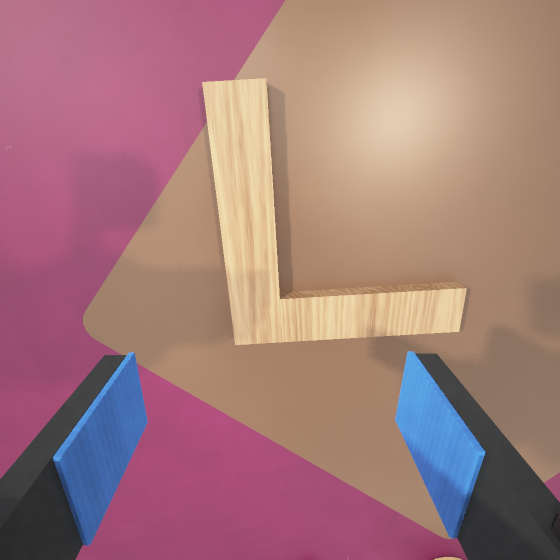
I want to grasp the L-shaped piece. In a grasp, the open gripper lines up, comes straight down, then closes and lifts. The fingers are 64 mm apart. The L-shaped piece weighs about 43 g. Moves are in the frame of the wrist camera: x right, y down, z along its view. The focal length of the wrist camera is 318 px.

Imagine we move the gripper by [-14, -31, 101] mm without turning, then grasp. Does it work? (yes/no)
yes

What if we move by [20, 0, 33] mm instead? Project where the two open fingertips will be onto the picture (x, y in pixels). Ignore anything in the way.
[241, 356] and [422, 355]

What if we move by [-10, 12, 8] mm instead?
[117, 422] and [354, 420]
